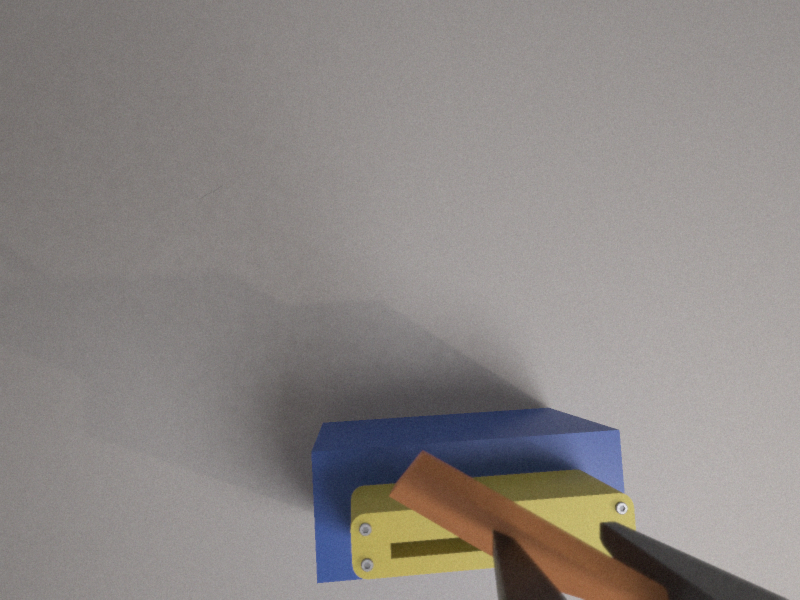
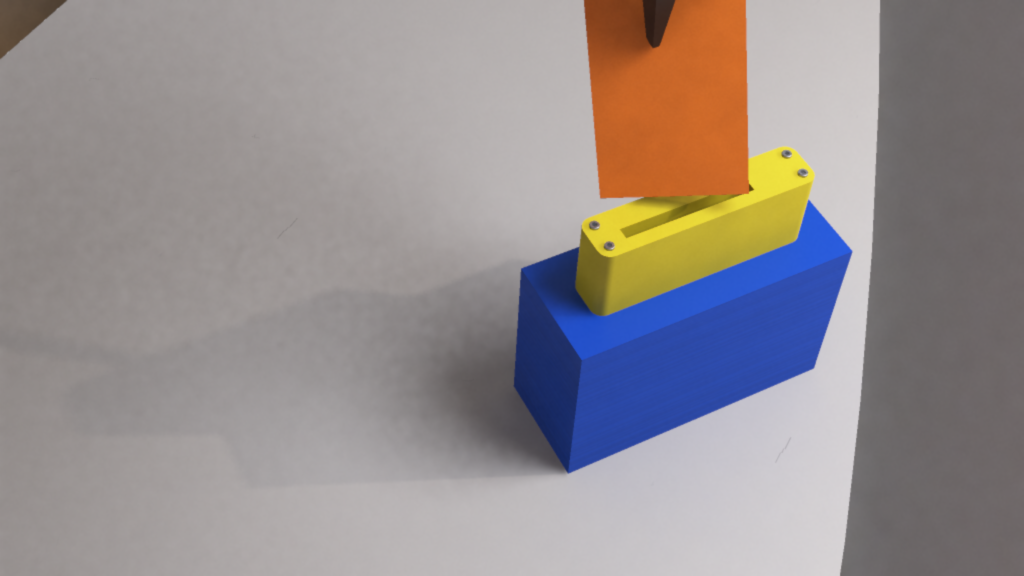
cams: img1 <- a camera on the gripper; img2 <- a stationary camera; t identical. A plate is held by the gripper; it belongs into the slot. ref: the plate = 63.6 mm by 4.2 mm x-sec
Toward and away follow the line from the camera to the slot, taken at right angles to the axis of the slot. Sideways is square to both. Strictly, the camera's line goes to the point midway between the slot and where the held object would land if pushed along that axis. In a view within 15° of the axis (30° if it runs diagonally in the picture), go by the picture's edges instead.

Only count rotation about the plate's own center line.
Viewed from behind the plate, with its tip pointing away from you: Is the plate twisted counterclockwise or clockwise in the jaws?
Clockwise

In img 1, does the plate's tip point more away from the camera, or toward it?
Away
